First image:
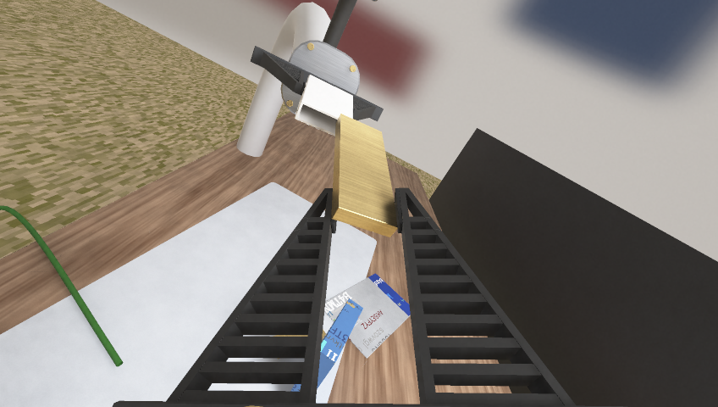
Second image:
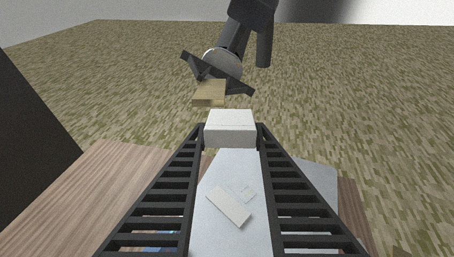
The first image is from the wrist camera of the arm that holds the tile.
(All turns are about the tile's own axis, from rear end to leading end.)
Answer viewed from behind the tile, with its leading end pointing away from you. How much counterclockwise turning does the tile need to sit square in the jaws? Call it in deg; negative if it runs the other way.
28
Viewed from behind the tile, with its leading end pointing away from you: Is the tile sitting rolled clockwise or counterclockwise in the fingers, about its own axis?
clockwise
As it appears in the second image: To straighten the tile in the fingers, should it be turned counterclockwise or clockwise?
clockwise
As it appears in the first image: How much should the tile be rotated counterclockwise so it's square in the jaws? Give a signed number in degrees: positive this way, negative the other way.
28
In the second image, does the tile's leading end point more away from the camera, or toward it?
toward
